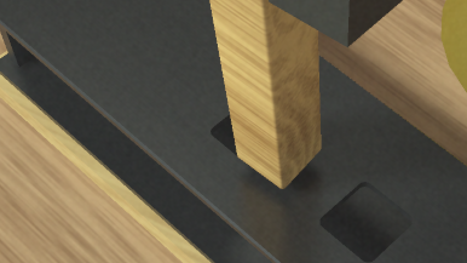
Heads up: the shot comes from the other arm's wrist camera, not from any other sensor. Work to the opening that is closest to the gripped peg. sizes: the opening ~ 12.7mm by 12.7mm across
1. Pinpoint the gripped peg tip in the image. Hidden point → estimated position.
(279, 152)
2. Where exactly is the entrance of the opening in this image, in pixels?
(255, 131)
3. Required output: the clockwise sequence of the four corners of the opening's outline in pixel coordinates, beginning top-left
(207, 131), (256, 93), (303, 130), (254, 170)
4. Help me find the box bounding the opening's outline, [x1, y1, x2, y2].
[207, 93, 303, 170]
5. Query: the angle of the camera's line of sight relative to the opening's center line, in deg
36°
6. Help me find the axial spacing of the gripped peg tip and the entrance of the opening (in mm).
3 mm
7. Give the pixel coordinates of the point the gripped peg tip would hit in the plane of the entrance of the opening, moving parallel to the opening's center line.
(280, 163)
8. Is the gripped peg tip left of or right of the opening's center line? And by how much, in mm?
right, 4 mm
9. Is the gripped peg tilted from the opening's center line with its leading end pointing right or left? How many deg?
right, 1°
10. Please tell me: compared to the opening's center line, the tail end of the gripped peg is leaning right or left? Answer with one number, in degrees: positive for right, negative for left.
-1
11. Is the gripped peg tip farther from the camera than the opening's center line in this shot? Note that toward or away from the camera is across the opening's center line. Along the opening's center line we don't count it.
no
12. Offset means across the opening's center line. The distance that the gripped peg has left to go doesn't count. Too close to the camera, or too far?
Too close.
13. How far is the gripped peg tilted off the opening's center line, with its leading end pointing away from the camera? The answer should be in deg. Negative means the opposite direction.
+7
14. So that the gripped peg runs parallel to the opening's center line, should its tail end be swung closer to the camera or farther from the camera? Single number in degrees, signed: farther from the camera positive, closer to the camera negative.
+7
